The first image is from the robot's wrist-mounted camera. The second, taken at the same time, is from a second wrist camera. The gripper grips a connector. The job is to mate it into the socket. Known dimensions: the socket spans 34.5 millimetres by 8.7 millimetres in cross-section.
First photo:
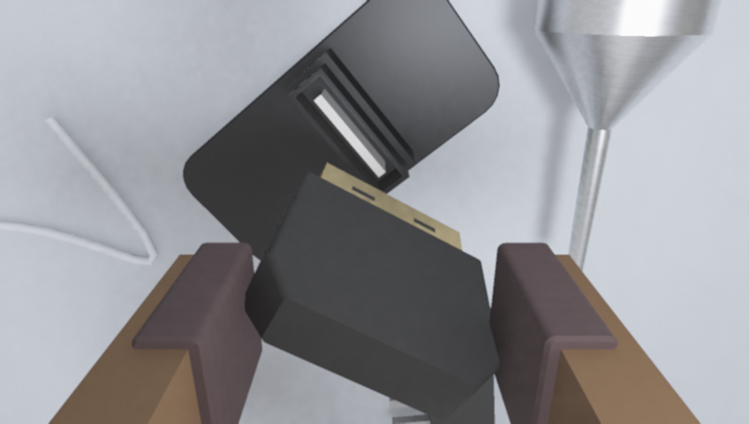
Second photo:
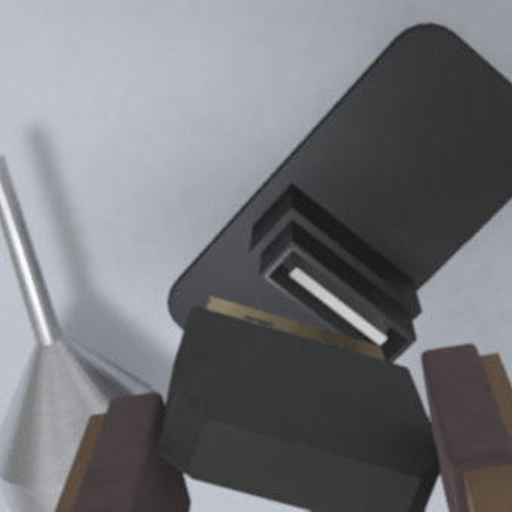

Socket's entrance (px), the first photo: (350, 138)
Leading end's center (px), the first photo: (386, 211)
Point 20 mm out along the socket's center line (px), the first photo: (346, 159)
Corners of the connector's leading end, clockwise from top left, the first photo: (327, 162), (459, 231), (441, 256), (311, 190)
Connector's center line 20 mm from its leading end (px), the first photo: (380, 262)
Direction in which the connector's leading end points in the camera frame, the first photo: [0.08, -0.48, 0.87]
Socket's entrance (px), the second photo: (339, 308)
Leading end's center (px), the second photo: (289, 339)
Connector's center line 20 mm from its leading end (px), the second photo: (294, 389)
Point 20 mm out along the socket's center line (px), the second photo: (343, 358)
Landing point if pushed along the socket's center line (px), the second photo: (290, 275)
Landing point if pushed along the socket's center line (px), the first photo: (384, 174)

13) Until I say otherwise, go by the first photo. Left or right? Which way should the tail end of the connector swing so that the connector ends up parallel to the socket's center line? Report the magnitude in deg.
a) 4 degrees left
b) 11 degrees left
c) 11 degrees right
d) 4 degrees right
d

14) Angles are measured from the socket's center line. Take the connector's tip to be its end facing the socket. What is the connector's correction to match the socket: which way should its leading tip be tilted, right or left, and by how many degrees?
Left, 4 degrees

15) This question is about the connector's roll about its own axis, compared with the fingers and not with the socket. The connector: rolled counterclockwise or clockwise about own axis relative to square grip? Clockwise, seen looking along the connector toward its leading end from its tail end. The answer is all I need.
Clockwise

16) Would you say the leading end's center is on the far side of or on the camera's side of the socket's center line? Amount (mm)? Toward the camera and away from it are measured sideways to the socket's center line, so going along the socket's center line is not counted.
10 mm to the far side

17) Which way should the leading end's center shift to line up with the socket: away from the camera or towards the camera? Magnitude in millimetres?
10 mm towards

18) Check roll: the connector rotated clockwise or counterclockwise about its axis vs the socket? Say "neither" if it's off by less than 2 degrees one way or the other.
Counterclockwise

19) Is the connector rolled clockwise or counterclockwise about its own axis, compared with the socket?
Counterclockwise

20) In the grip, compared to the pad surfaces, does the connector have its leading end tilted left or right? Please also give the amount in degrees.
4 degrees right

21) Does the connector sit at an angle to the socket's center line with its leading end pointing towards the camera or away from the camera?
Towards

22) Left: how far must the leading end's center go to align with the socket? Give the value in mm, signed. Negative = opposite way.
10

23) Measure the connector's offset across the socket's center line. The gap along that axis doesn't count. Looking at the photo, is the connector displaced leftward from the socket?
No
